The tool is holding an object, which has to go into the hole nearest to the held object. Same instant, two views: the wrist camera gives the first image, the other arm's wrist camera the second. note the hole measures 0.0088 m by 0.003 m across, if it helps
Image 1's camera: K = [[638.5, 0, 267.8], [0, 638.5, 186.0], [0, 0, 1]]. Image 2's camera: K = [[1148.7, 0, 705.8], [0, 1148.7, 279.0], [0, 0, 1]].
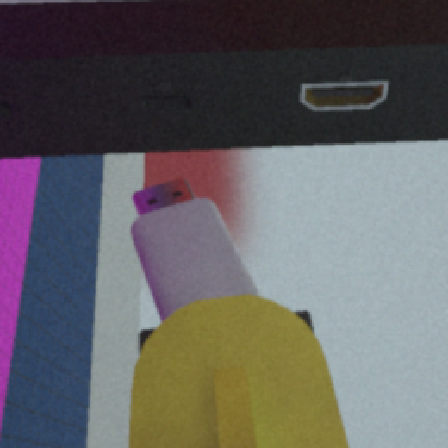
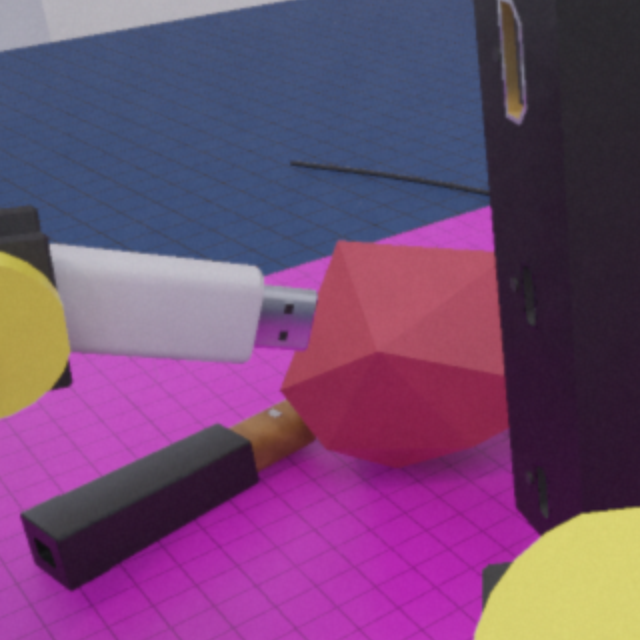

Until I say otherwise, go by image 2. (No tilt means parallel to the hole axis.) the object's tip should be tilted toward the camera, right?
yes
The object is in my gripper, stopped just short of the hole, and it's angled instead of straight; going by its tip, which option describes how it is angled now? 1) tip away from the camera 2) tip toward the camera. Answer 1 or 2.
1
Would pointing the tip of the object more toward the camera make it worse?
No
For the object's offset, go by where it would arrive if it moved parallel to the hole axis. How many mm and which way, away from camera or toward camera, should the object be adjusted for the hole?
6 mm toward the camera.
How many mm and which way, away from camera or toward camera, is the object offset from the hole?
6 mm away from the camera.
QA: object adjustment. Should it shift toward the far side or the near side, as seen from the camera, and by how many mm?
Near side, 6 mm
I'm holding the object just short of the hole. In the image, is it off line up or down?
up
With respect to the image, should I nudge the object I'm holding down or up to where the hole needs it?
down
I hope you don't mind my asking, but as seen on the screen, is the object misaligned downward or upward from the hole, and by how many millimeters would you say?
Upward, 4 mm
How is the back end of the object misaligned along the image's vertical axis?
Tilted up
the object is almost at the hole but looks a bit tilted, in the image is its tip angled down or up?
its tip is angled down.
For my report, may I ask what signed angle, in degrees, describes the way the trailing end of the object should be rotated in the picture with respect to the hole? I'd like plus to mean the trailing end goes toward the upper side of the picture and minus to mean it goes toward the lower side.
-20°
